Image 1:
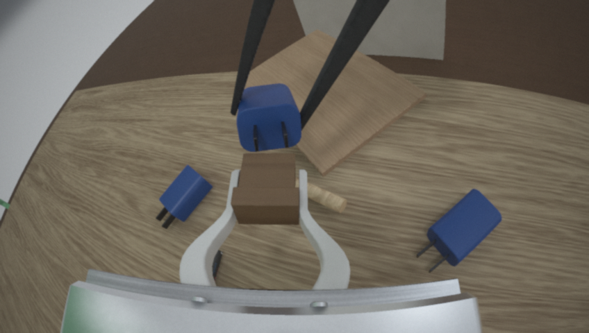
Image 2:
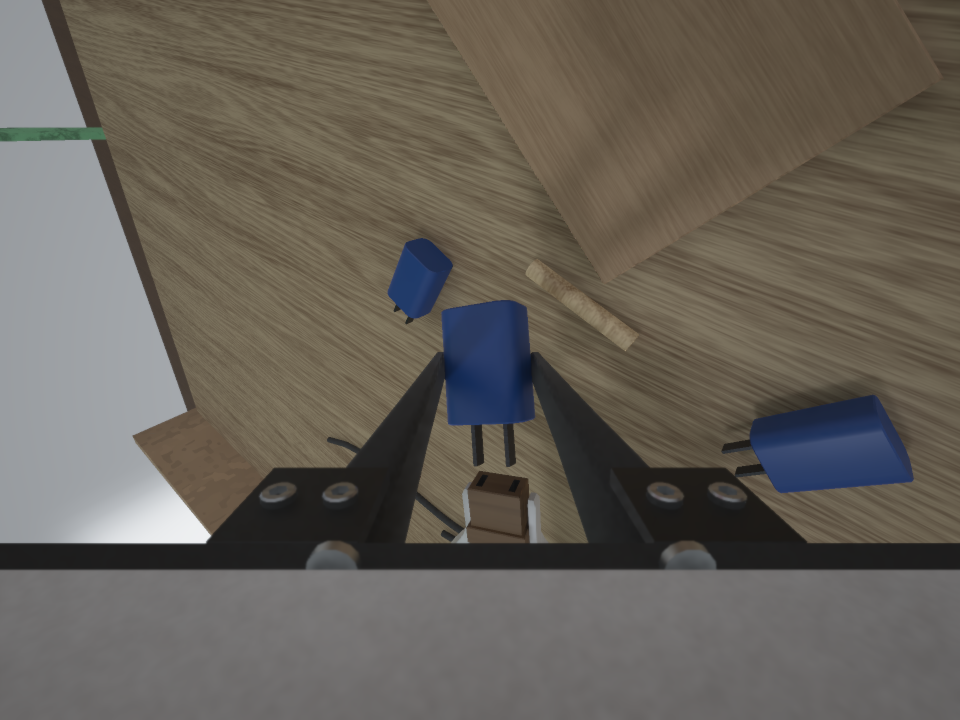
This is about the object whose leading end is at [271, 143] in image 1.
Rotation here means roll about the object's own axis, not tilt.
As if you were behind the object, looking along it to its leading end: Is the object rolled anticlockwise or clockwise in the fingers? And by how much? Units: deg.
25 deg clockwise
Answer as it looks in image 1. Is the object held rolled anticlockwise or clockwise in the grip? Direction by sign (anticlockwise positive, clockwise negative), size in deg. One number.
25
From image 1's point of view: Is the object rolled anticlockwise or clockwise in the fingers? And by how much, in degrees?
25 deg anticlockwise
